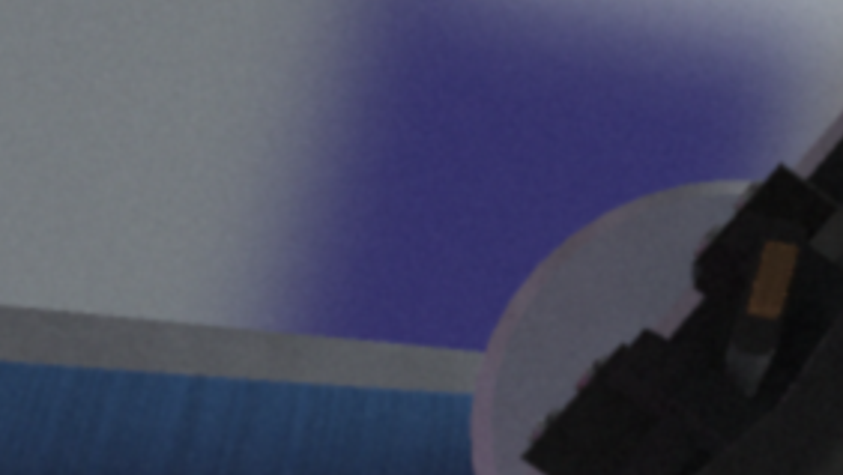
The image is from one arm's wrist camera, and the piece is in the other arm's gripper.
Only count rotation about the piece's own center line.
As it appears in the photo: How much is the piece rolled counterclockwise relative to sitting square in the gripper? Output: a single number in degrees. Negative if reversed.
24
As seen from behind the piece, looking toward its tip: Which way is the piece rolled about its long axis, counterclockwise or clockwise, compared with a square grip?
clockwise
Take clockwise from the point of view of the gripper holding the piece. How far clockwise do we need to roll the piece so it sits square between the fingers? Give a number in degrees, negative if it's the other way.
-24
